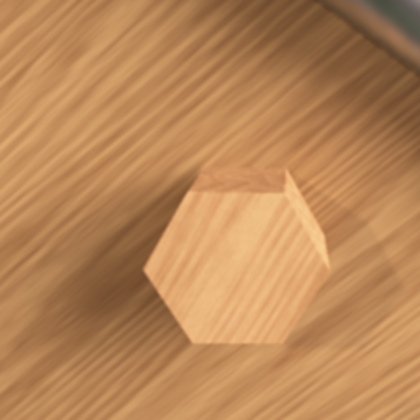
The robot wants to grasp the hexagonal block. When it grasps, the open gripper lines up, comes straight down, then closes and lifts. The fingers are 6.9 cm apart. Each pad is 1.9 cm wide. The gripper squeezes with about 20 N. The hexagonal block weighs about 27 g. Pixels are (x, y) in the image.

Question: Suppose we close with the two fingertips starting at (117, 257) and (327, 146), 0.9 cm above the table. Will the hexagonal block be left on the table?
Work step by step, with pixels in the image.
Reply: Way in: clear.
The fingers overlap it by 2.1 cm from their tips.
Width at the pads: 4.1 cm
Once gripped, the pads press on it head-on.
Weight: about 27 g
Center of mass: (241, 250), 1.4 cm horizontally from the middle of where it's gripped
The pads can hold that.
Answer: No.
